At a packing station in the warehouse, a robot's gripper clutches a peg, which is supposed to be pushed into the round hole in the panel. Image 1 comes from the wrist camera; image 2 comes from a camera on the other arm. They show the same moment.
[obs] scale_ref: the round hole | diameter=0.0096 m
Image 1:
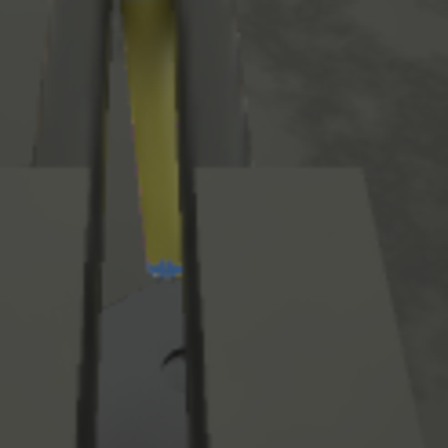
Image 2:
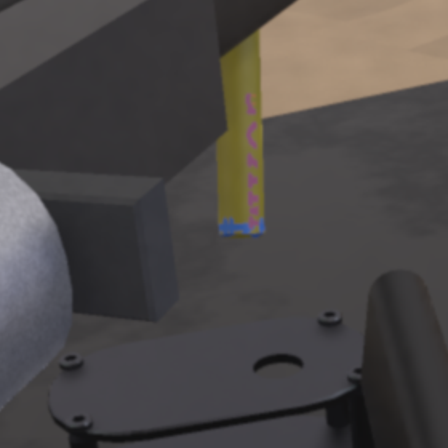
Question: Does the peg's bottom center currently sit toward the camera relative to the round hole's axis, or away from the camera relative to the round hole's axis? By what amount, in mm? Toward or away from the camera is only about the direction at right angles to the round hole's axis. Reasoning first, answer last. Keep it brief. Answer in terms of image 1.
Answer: Image 1: bottom at (172, 271), round hole at (189, 370)
Image 2: bottom at (241, 238), round hole at (278, 365)
Let g be the gap along the axis, d the offset away from image 1's camera, and s the offset to the right in image 1
s ≈ -3.2 mm
In image 1 it looks 14.6 mm out along the axis: 0.62 g + 0.79 d + 0.01 s = 14.6
In image 2 it looks 23.4 mm out along the axis: 0.87 g + 0.43 d - 0.22 s = 23.4
Solving: g = 27.7 mm, d = -3.2 mm
Answer: toward, 3.2 mm

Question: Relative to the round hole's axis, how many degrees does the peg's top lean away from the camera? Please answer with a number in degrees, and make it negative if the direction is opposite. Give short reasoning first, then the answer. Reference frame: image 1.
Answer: If it were straight, the peg would be seen about 42° from end-on
It's seen about 66° from end-on
Its top leans 66 - 42 = 24° away from the camera, so its bottom points toward the camera
Answer: 24

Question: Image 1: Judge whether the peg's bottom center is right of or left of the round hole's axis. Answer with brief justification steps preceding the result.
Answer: Bottom at (172, 271), round hole at (189, 370)
Gap along the axis ≈ 27.4 mm
Pushed straight in, it lands at (170, 383)
Its miss has a component of 18.3 px left
Scale that way ≈ 5.8 px/mm
Offset = 18.3 / 5.8 = 3.2 mm
Answer: left

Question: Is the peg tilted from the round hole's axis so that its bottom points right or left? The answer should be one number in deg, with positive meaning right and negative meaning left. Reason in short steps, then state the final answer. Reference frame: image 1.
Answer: Bottom at (172, 271)
30 mm back along its center line: (154, 89)
If it were straight, that would be at (175, 128)
The difference has a component of 22.5 px left
At about 6.56 px/mm, that's 22.5 / 6.56 = 3.4 mm
Its top leans asin(3.4 / 30) = 7° that way, so its bottom points right
Answer: 7
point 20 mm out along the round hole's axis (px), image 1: (191, 289)
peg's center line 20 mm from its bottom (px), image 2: (239, 126)
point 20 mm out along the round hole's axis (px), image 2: (268, 270)
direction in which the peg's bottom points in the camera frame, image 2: [0.03, 1.00, 0.03]
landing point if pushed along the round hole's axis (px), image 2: (256, 370)

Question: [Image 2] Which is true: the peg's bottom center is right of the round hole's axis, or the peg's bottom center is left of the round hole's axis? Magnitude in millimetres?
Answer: left, 4.1 mm

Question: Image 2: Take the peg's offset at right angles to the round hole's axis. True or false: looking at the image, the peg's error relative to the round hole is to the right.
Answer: False

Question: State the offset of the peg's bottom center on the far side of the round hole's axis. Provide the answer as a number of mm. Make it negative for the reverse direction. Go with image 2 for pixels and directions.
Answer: -1.1

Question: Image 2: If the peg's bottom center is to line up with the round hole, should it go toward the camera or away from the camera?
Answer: away

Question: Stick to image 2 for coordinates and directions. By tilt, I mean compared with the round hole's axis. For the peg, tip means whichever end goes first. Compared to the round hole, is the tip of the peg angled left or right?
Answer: Left.

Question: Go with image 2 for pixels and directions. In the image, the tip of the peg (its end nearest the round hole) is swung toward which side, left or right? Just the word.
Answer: left

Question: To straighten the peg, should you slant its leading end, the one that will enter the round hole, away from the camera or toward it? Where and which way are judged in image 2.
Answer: away

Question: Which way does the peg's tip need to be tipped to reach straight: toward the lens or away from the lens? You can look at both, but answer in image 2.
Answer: Away from the lens, by 24°.
